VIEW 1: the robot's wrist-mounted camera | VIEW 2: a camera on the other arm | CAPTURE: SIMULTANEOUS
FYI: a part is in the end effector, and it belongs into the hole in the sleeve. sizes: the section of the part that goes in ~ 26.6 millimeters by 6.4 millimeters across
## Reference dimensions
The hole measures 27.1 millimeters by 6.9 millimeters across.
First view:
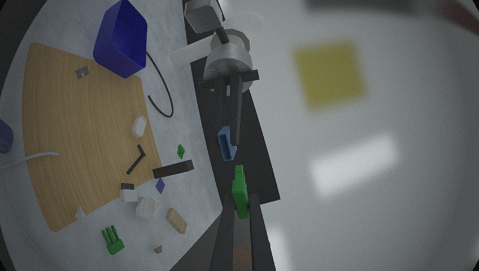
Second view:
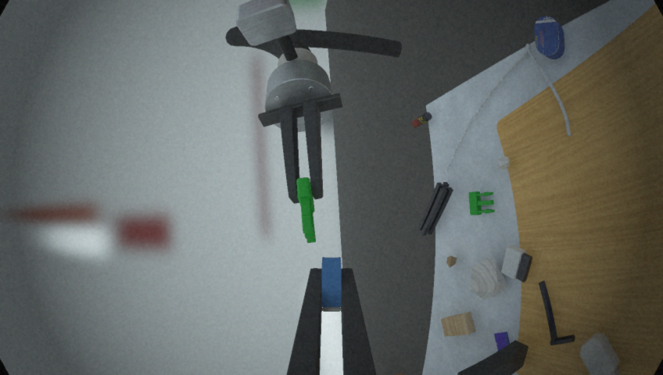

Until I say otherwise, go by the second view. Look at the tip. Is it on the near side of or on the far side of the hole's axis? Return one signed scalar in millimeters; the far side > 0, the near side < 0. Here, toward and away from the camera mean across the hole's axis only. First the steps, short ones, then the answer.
The second view: tip at [309, 237], hole at [331, 261]
The first view: tip at [241, 175], hole at [225, 147]
Let g be the gap along the axis, d the offset away from the second view's camera, and s the offset to the right in the second view
s ≈ -13.7 mm
In the second view it looks 16.1 mm out along the axis: 0.99 g - 0.14 d - 0.01 s = 16.1
In the first view it looks 15.7 mm out along the axis: 0.45 g + 0.66 d + 0.6 s = 15.7
Solving: g = 19.4 mm, d = 23.0 mm
Final answer: 23.0
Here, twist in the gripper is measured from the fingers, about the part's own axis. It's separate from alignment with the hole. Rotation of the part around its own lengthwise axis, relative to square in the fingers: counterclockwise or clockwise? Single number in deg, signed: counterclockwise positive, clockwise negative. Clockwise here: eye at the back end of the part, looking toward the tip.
9
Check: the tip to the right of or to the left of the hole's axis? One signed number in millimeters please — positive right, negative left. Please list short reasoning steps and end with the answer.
Tip at [309, 237], hole at [331, 261]
Gap along the axis ≈ 19.4 mm
Pushed straight in, it lands at [309, 265]
Its miss has a component of 22.2 px left
Scale that way ≈ 1.62 px/mm
Offset = 22.2 / 1.62 = 13.7 mm
Final answer: -13.7
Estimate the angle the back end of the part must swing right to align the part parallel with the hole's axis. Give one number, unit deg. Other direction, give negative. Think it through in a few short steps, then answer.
Tip at [309, 237]
30 mm back along its center line: [306, 199]
If it were straight, that would be at [311, 197]
The difference has a component of 5.0 px left
At about 1.35 px/mm, that's 5.0 / 1.35 = 3.7 mm
Its back end leans asin(3.7 / 30) = 7° that way, so its tip points right
Final answer: 7
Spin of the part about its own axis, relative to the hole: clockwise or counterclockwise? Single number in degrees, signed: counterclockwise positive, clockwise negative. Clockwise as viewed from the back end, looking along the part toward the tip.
-1
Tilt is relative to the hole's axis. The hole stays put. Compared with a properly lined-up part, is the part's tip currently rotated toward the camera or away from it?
The tip is rotated 5° toward the camera.
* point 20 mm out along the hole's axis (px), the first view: [220, 156]
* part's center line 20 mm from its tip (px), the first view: [241, 189]
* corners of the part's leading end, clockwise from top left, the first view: [235, 165], [242, 164], [246, 184], [239, 185]
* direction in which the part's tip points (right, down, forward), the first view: [0.00, -0.38, 0.93]
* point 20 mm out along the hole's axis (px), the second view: [331, 227]
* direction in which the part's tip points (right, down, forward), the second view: [0.13, 0.85, -0.51]
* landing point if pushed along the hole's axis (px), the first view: [243, 165]
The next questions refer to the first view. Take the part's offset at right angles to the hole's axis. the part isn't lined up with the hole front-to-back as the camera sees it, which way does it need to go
forward, toward the camera
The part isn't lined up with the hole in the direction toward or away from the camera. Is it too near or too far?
Too far
